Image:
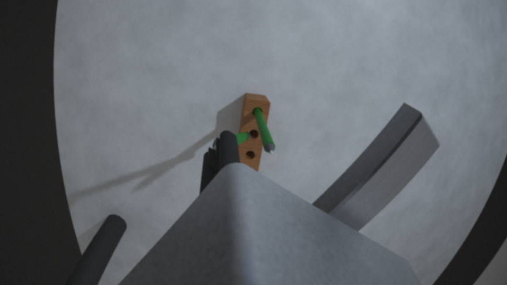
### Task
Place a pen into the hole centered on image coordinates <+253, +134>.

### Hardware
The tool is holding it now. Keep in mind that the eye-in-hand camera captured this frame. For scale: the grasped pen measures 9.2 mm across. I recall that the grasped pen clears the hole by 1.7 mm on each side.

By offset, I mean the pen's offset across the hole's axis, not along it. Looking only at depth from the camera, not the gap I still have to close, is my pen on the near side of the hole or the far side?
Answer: It's on the near side.
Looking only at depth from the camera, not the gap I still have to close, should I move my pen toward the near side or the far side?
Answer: Toward the far side.
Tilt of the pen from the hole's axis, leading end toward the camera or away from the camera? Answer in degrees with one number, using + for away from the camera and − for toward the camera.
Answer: +18
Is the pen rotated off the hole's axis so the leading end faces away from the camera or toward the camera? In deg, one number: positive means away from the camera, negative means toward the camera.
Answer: +18
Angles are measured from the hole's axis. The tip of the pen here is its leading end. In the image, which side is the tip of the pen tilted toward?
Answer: Right
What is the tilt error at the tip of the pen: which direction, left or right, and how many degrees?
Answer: Right, 6°
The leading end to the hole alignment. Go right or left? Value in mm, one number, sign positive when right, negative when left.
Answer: +8.6
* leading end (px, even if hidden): x=246, y=135
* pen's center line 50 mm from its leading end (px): x=240, y=138
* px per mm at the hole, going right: 0.8
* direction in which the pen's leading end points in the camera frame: [0.21, -0.03, 0.98]
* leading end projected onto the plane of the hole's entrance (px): x=245, y=126
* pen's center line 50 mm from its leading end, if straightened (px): x=248, y=153
